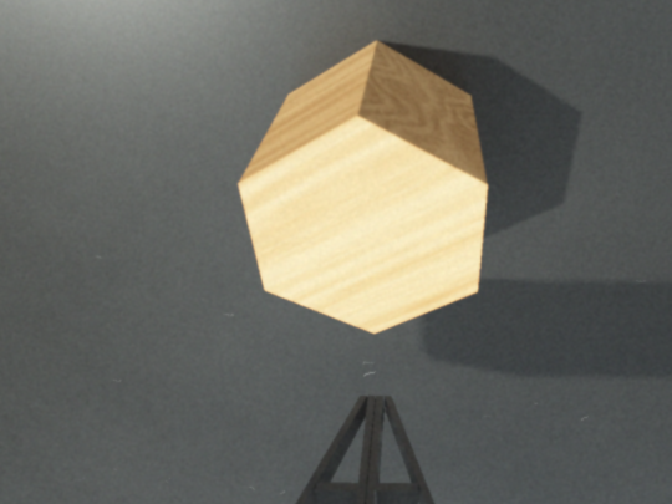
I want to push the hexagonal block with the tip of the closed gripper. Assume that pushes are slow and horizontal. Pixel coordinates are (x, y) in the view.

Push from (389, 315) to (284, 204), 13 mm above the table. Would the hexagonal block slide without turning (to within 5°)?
No.
